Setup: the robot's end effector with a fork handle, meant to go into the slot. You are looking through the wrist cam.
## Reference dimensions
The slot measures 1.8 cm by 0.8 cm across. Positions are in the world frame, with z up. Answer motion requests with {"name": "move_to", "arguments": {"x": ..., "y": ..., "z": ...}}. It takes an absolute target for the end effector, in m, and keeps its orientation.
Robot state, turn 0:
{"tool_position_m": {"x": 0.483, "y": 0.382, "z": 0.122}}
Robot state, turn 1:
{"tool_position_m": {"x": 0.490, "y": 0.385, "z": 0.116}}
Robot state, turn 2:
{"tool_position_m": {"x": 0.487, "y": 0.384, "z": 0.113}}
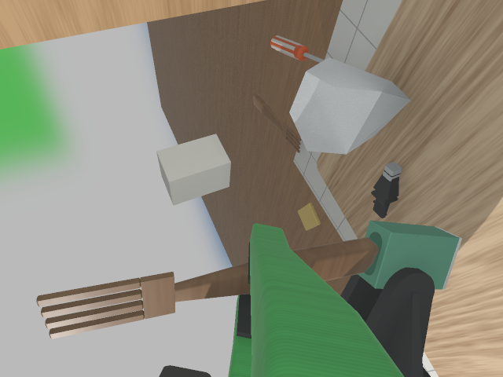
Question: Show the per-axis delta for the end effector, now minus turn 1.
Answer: {"x": -0.003, "y": -0.001, "z": -0.003}
